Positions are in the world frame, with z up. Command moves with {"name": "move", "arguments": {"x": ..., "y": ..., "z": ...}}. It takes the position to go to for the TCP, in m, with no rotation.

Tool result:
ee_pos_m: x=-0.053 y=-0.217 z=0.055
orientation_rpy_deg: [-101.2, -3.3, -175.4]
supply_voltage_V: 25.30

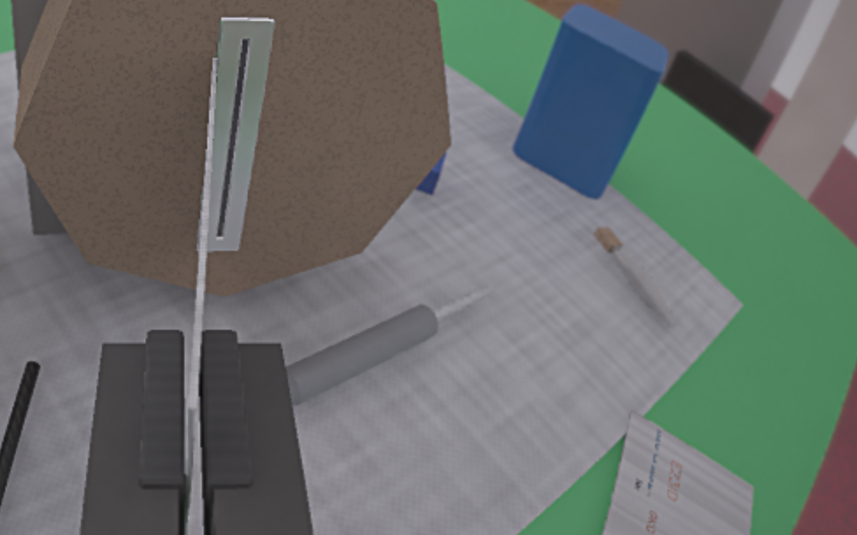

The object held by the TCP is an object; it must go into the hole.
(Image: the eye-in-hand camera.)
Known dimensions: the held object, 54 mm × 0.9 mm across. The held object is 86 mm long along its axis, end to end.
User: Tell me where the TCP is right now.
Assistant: x=-0.053 y=-0.217 z=0.055
